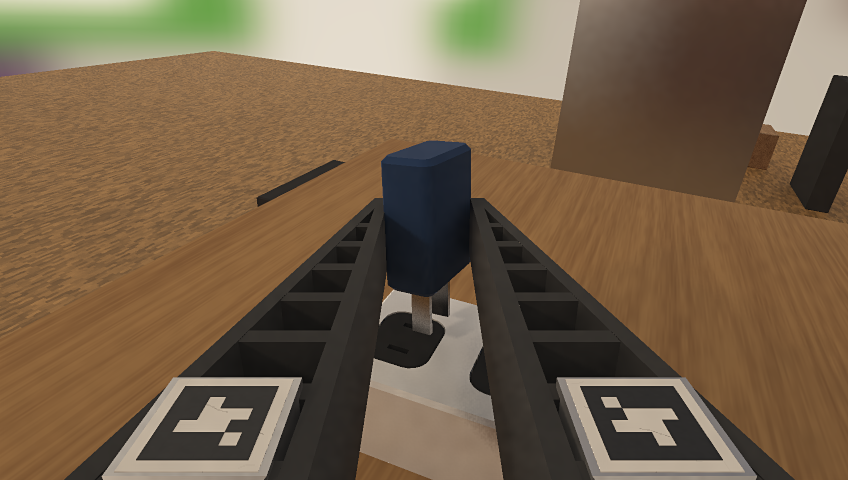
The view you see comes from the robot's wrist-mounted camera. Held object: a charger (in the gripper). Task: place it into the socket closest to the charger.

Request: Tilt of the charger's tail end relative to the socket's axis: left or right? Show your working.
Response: Tip at (431, 323)
50 mm back along its center line: (428, 173)
If it were straight, that would be at (443, 179)
The difference has a component of 14.8 px left
At about 3.49 px/mm, that's 14.8 / 3.49 = 4.2 mm
Its tail end leans asin(4.2 / 50) = 5° that way, so its tip points right
Answer: Left
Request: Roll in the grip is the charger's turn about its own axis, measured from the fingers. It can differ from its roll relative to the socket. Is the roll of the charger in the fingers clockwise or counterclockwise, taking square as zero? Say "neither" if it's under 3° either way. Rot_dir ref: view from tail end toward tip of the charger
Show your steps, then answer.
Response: Across its tip, its midline runs from (423, 321) to (440, 325)
Square in the fingers, that would run from (422, 323) to (441, 323)
So it's rolled about 28° clockwise
Answer: Clockwise
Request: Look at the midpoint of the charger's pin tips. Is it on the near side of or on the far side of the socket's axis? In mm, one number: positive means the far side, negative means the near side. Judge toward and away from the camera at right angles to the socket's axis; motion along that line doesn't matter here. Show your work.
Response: Tip at (431, 323), socket at (405, 337)
Gap along the axis ≈ 5.2 mm
Pushed straight in, it lands at (430, 336)
Its miss has a component of 2.9 px to the far side
Scale that way ≈ 1.91 px/mm
Offset = 2.9 / 1.91 = 1.5 mm
Answer: 1.5
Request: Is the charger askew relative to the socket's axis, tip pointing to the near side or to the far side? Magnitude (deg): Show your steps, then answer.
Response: Tip at (431, 323)
50 mm back along its center line: (428, 173)
If it were straight, that would be at (443, 179)
The difference has a component of 6.5 px to the far side
At about 1.2 px/mm, that's 6.5 / 1.2 = 5.4 mm
Its tail end leans asin(5.4 / 50) = 6° that way, so its tip points to the near side
Answer: 6° to the near side
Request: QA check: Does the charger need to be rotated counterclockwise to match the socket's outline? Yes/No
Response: Yes
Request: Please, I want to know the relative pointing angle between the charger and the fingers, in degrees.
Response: 92
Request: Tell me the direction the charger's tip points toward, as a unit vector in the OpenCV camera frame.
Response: [0.02, 0.94, 0.35]
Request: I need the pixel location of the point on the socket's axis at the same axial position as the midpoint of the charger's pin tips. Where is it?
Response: (406, 324)
